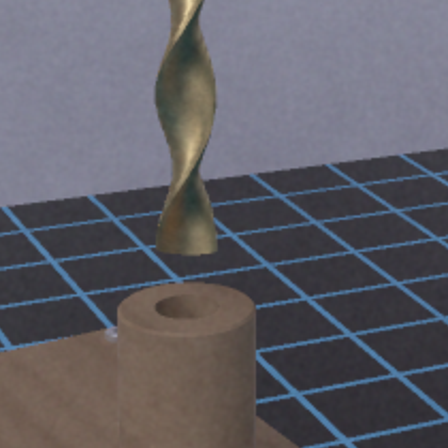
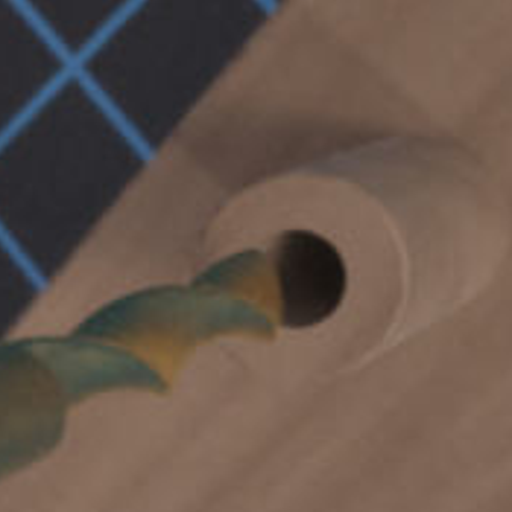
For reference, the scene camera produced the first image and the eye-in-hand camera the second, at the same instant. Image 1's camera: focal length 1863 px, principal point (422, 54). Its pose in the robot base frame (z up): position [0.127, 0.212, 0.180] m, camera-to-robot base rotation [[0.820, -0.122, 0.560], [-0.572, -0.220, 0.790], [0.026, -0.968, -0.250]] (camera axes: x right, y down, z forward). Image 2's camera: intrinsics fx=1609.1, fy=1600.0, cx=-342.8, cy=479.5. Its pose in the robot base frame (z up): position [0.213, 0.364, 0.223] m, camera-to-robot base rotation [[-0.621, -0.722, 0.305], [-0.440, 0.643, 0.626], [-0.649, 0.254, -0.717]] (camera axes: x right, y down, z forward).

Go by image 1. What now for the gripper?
It's lined up and straight, so guide it straight in.
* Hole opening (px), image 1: (186, 306)
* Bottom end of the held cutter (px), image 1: (186, 249)
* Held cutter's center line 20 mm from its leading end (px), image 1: (185, 101)
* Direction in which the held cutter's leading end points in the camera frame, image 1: [-0.03, 0.97, 0.25]
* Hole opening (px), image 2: (295, 279)
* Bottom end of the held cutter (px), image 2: (259, 295)
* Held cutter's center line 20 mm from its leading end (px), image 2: (152, 343)
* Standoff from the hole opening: 7.9 mm
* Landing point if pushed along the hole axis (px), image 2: (295, 279)
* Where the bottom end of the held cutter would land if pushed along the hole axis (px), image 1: (186, 306)
